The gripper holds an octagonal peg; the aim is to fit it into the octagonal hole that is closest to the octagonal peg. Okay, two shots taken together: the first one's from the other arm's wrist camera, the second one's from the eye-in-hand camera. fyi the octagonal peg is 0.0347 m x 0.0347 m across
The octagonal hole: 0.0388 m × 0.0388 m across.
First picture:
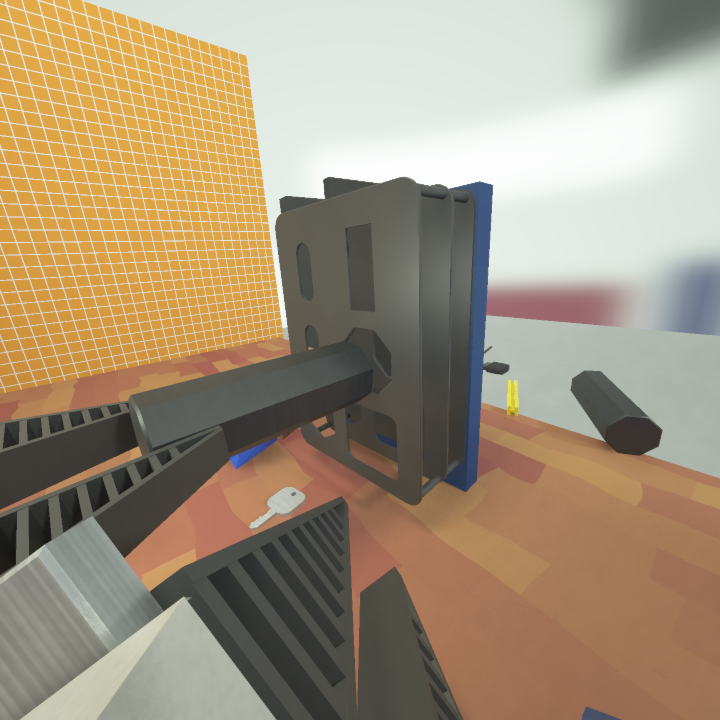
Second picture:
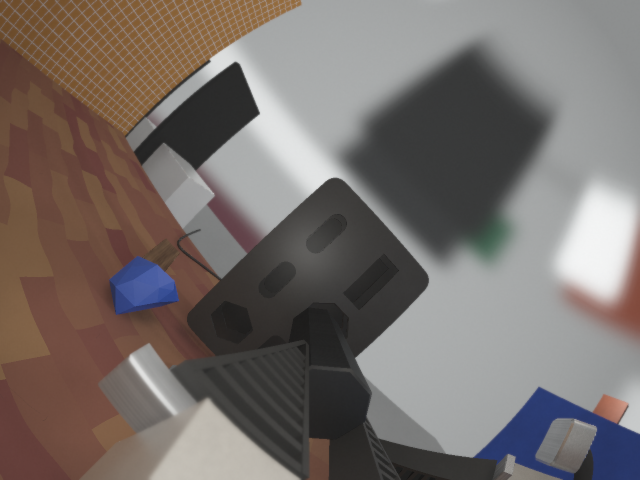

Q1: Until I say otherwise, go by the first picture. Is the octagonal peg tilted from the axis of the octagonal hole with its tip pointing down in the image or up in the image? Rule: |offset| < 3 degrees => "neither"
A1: neither

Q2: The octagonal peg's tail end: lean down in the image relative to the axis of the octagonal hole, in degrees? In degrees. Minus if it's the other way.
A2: -1.2

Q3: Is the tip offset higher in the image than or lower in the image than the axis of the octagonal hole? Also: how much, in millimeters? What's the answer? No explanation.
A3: Lower, 2.5 mm

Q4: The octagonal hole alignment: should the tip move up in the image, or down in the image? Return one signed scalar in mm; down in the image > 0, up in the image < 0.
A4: -2.5

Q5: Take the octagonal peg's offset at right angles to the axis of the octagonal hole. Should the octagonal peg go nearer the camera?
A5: Yes

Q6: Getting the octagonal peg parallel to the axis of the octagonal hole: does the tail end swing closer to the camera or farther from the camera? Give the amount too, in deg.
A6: Closer, 0.1 degrees
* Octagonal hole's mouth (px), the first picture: [365, 361]
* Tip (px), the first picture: [352, 370]
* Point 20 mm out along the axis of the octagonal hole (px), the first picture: [340, 370]
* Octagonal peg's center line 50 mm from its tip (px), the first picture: [279, 396]
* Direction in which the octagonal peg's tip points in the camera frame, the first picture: [0.73, -0.22, 0.65]
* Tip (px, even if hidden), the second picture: [314, 329]
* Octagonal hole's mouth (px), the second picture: [323, 327]
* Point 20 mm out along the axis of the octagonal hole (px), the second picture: [324, 335]
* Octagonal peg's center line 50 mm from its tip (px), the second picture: [317, 353]
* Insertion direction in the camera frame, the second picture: [-0.05, 0.04, 1.00]
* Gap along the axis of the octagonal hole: 6.4 mm
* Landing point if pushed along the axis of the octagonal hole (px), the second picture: [314, 327]
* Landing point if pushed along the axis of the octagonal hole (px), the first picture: [360, 368]

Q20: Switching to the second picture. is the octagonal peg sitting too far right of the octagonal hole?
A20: no

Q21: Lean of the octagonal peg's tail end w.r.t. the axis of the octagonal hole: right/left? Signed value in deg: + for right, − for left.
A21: 0.5

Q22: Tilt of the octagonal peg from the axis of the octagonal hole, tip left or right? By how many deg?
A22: Left, 0.5 degrees
